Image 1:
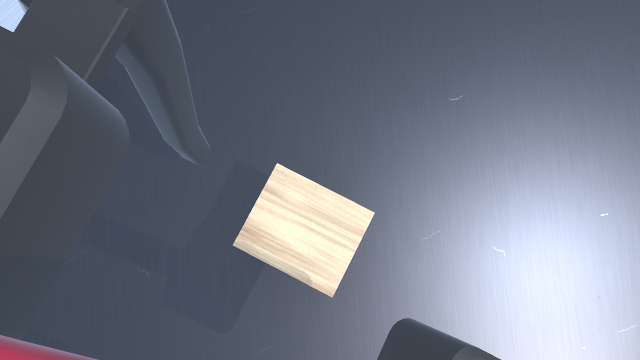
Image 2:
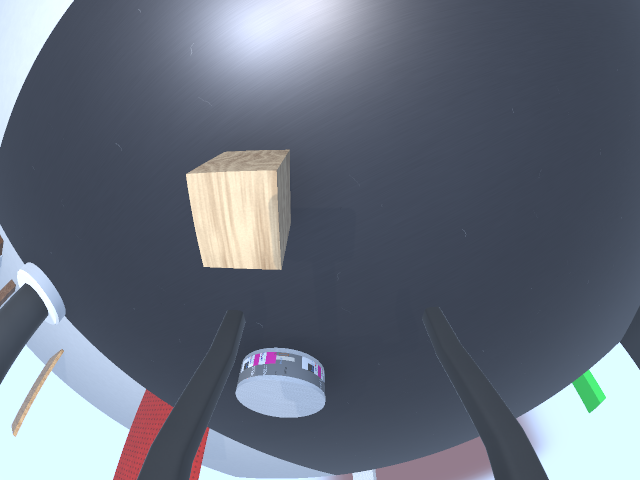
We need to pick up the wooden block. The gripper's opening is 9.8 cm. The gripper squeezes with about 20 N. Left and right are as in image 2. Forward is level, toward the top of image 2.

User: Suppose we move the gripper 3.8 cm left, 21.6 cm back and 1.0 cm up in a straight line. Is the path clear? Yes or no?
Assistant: Yes
